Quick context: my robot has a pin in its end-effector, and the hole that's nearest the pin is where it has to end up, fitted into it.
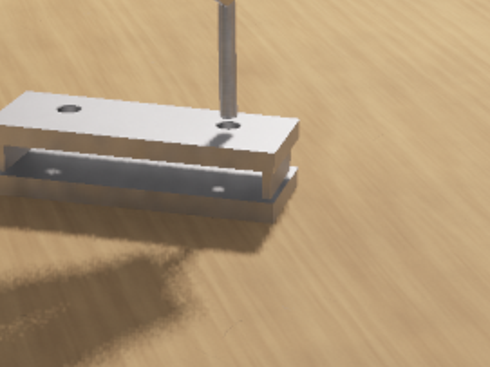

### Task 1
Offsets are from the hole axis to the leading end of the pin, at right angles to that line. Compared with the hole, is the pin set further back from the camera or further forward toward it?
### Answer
Further forward
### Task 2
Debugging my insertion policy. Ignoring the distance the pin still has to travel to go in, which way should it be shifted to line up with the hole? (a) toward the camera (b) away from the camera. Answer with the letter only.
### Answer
b
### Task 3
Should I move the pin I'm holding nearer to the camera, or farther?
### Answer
I should move it farther.
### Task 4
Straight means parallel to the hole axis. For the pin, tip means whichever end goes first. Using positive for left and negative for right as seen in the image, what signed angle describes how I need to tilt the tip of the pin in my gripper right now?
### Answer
1.8°
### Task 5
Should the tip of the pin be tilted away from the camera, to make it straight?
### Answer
Yes
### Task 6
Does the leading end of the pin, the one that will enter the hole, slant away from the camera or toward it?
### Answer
toward
